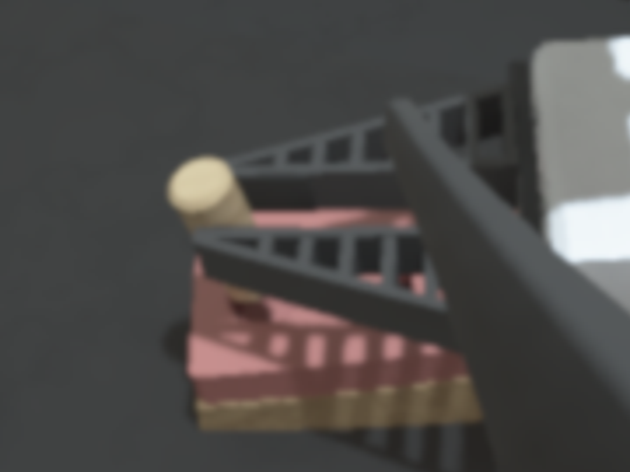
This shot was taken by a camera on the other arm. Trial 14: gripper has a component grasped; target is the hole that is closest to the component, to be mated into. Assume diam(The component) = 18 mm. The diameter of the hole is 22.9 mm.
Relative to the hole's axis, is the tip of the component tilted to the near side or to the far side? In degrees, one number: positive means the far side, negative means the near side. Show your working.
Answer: Tip at (253, 280)
50 mm back along its center line: (201, 186)
If it were straight, that would be at (225, 168)
The difference has a component of 9.6 px to the near side
At about 2.47 px/mm, that's 9.6 / 2.47 = 3.9 mm
Its tail end leans asin(3.9 / 50) = 4° that way, so its tip points to the far side
So: +4
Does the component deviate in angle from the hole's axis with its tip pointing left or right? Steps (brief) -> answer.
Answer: Tip at (253, 280)
50 mm back along its center line: (201, 186)
If it were straight, that would be at (225, 168)
The difference has a component of 28.2 px left
At about 3.59 px/mm, that's 28.2 / 3.59 = 7.9 mm
Its tail end leans asin(7.9 / 50) = 9° that way, so its tip points right
So: right
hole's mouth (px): (264, 293)
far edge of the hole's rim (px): (258, 267)
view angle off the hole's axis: 39 degrees
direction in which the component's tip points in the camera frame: [0.36, 0.70, 0.62]
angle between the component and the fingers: 97 degrees
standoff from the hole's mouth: 8.9 mm
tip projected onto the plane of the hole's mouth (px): (257, 297)
